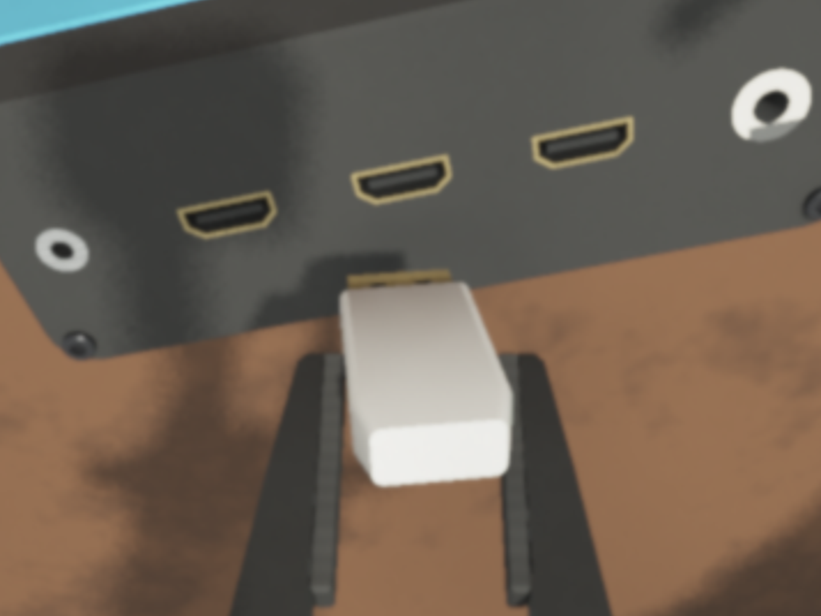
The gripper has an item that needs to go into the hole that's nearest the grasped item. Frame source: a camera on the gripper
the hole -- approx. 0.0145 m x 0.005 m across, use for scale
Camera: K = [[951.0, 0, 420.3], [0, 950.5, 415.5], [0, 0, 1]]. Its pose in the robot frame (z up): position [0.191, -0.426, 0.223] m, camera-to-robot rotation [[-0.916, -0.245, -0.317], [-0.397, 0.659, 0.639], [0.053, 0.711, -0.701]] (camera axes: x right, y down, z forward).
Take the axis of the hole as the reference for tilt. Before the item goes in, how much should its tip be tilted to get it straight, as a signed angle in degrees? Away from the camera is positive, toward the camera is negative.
-16°
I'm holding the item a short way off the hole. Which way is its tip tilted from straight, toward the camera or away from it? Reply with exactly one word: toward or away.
away
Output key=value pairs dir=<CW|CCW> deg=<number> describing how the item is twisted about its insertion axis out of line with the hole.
dir=CW deg=11
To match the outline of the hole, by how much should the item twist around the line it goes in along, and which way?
Anticlockwise, 11°.
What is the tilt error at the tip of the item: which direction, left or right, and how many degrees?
Left, 4°
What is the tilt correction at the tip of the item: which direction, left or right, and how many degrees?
Right, 4°
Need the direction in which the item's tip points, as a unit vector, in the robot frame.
[-0.05, 0.28, -0.96]
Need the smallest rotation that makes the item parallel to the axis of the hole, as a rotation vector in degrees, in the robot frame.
[-16, -3, 0]
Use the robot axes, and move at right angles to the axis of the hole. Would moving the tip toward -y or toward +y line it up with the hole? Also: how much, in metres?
-y, 0.0004 m
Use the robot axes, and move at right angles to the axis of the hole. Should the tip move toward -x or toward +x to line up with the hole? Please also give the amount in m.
-x, 0.0017 m
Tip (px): (398, 287)
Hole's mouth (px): (402, 181)
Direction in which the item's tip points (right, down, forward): [-0.11, -0.49, 0.87]
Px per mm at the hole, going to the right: 6.2
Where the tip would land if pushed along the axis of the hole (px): (392, 179)
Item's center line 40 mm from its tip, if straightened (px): (411, 509)
